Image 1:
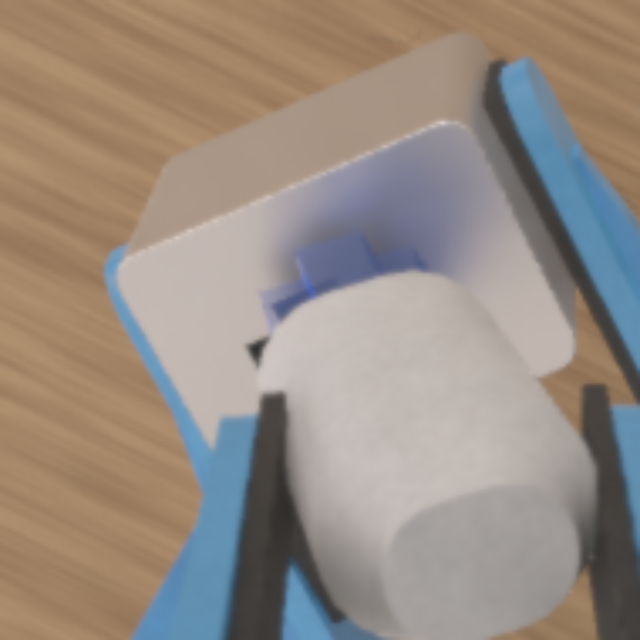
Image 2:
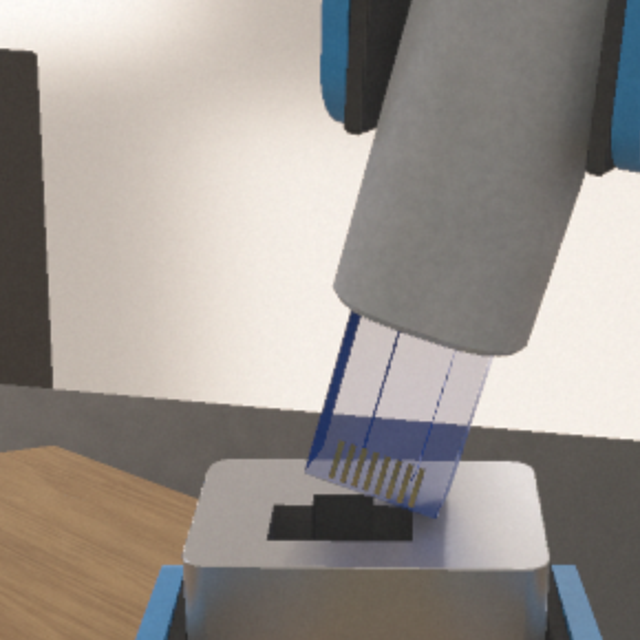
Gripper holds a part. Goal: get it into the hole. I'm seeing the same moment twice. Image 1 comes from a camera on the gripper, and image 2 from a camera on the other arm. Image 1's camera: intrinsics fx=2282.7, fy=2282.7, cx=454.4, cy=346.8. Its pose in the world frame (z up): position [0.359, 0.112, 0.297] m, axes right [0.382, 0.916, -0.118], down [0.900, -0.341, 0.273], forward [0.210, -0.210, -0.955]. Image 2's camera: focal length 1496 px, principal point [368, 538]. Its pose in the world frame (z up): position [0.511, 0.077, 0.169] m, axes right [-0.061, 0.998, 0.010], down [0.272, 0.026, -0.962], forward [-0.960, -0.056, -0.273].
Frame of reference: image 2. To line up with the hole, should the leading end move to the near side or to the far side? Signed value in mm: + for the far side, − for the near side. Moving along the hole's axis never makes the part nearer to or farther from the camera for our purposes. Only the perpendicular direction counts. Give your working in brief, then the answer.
Image 2: leading end at [377, 484], hole at [341, 522]
Image 1: leading end at [346, 309], hole at [336, 354]
Let g be the gap along the axis, d the offset away from image 2's camera, and s the offset to the right in image 2
s ≈ 3.0 mm
In image 2 it looks 3.2 mm out along the axis: 0.9 g + 0.43 d - 0.01 s = 3.2
In image 1 it looks -3.4 mm out along the axis: 0.44 g - 0.69 d - 0.57 s = -3.4
Solving: g = 1.9 mm, d = 3.6 mm
=> -3.6

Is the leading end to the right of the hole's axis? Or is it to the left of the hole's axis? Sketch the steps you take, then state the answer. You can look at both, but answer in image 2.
Leading end at [377, 484], hole at [341, 522]
Gap along the axis ≈ 1.8 mm
Pushed straight in, it lands at [377, 504]
Its miss has a component of 36.0 px right
Scale that way ≈ 11.9 px/mm
Offset = 36.0 / 11.9 = 3.0 mm
=> right

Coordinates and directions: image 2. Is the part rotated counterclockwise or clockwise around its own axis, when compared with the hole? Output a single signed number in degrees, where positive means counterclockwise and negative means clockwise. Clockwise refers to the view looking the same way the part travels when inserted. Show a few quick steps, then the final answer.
Across its leading end, its midline runs from [313, 462] to [442, 507]
Matched to the hole, that would run from [311, 466] to [442, 502]
So it's rolled about 11° clockwise
=> -11

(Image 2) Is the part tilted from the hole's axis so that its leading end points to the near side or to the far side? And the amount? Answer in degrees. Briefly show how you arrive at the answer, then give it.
If it were straight, the part would be seen about 66° from end-on
It's seen about 68° from end-on
Its back end leans 68 - 66 = 2° to the far side, so its leading end points to the near side
=> 2° to the near side

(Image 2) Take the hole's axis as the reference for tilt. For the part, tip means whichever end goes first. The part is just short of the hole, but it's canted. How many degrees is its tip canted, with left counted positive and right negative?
+16°

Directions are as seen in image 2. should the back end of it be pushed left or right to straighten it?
left
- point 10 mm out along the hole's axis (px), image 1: [323, 415]
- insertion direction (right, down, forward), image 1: [0.05, -0.43, 0.90]
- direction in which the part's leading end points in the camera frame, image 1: [-0.19, -0.29, 0.94]
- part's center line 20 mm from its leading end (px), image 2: [446, 260]
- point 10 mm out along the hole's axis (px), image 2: [340, 410]
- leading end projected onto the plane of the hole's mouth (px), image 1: [349, 298]
